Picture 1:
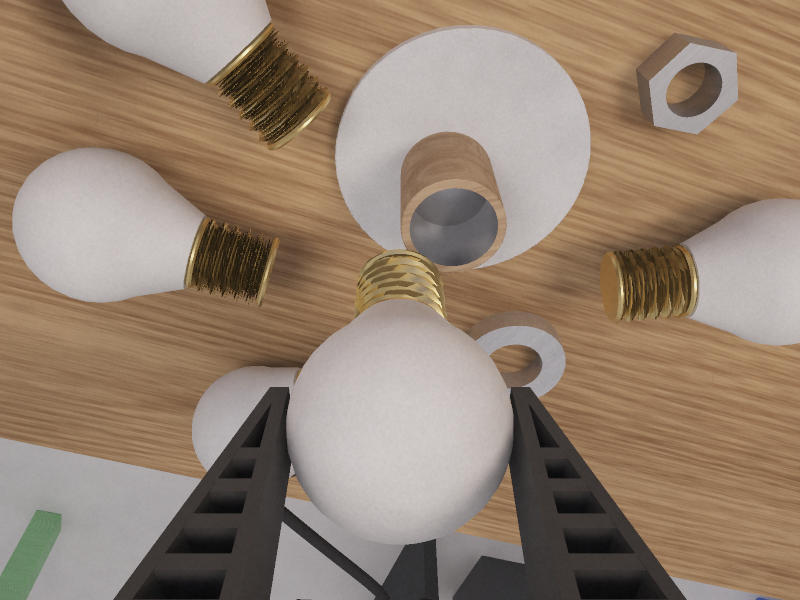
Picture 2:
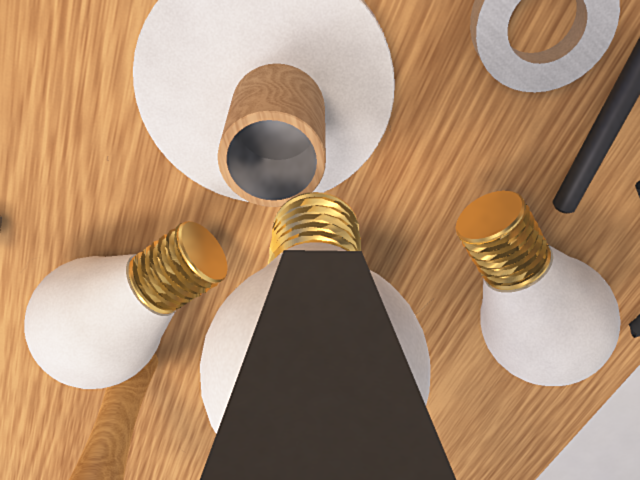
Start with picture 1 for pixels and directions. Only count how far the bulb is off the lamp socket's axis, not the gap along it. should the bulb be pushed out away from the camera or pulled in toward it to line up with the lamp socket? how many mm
pulled in toward the camera, 11.8 mm
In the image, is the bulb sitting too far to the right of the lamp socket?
No
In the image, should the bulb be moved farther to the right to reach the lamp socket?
Yes
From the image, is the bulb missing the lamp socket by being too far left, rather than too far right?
Yes
